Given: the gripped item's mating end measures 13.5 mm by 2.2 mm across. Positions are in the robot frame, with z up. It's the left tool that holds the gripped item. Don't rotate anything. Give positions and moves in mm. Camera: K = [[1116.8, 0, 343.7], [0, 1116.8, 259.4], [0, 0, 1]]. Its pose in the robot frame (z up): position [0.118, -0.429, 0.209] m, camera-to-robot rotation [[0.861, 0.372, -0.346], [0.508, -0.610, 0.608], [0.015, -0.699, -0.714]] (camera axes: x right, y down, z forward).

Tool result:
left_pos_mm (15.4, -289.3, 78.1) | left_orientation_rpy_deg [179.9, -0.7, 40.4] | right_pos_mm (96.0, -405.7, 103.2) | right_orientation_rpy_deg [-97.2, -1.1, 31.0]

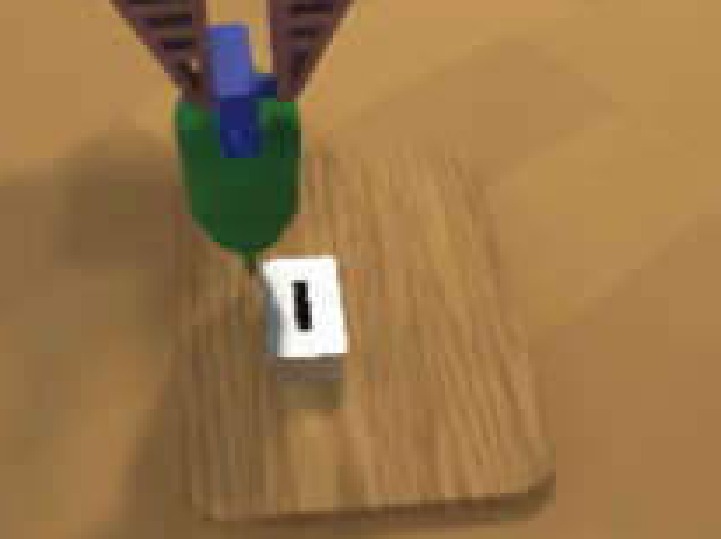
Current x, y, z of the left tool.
(15.4, -289.3, 78.1)
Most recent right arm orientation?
[-97.2, -1.1, 31.0]
